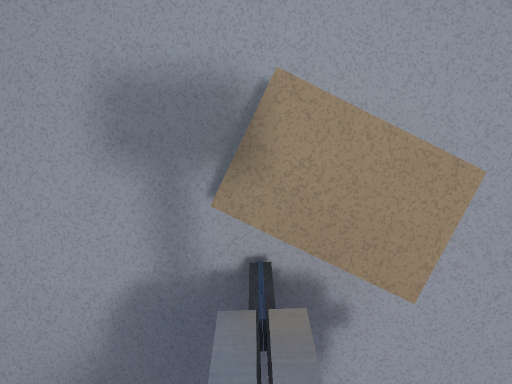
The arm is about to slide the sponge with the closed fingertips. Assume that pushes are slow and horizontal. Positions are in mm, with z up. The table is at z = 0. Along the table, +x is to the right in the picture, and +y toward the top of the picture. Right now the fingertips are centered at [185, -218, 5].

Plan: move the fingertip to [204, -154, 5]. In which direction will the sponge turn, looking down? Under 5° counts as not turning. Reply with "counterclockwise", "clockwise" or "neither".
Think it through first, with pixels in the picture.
The push goes from [260, 275] to [301, 141].
In the picture, it goes mostly up.
The center of mass is at [338, 187]. Projected to the push's height, it's at [333, 185].
The push's line passes left of the center of mass.
Pushing up, left of the center of mass, turns it clockwise.
Answer: clockwise

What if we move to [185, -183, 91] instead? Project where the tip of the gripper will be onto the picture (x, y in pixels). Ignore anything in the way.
[267, 259]

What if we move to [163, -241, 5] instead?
[215, 322]

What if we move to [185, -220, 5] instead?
[260, 280]

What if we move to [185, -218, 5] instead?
[260, 275]

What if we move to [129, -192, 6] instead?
[140, 223]

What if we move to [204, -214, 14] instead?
[304, 275]
